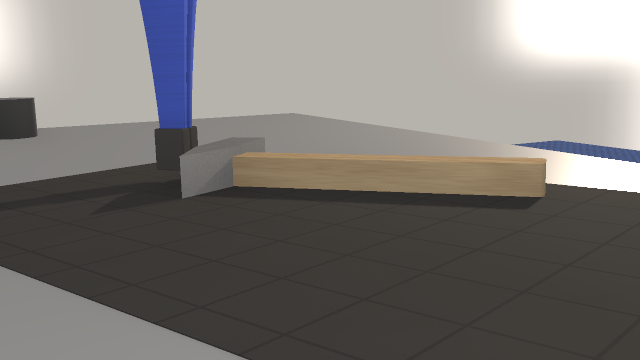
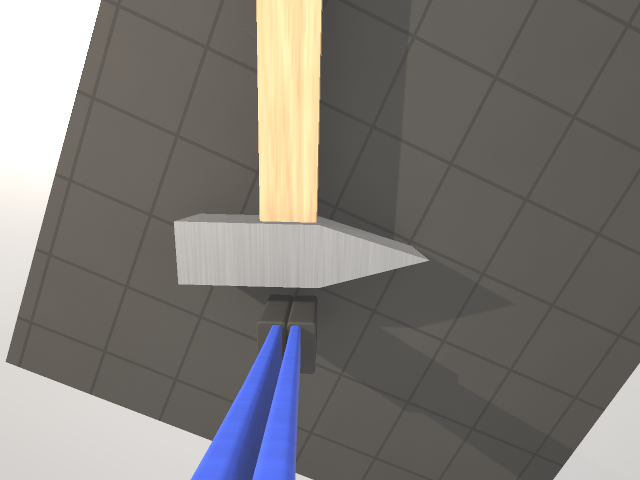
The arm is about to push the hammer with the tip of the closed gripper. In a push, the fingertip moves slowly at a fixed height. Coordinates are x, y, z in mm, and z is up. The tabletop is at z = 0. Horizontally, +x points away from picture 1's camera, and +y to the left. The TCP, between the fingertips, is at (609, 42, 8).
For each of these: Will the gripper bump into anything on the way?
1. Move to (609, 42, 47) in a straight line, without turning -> No.
